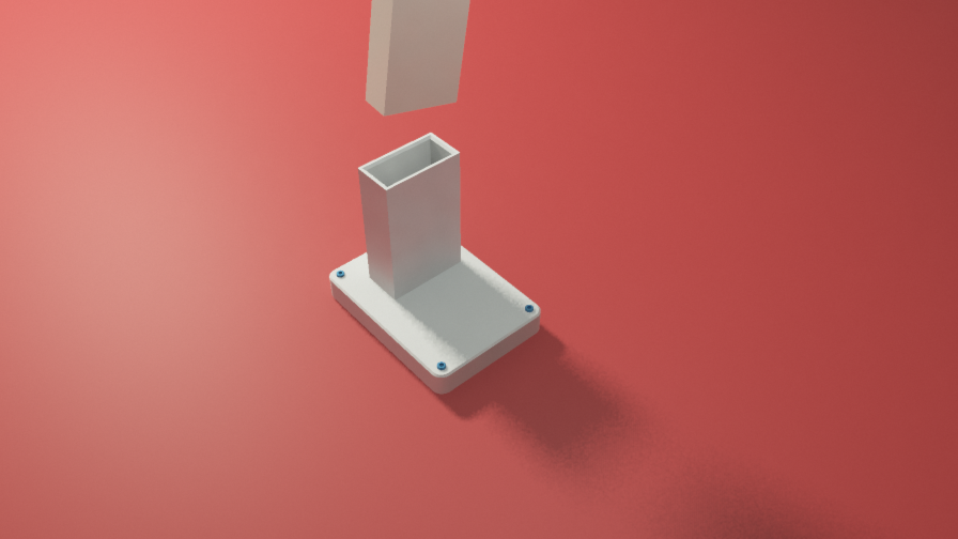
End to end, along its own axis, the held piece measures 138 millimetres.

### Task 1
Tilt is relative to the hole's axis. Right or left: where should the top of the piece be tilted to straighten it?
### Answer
left
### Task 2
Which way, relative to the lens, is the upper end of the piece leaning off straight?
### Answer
Away from the lens
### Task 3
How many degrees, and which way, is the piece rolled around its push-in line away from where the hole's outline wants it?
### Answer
6° clockwise.
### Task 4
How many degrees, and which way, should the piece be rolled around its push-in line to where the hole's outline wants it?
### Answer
6° counterclockwise.
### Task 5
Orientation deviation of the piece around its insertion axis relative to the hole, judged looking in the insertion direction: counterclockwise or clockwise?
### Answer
clockwise
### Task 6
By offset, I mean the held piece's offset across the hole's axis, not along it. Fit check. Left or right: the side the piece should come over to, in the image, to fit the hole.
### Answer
Left
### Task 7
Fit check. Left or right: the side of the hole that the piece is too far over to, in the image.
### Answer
Right
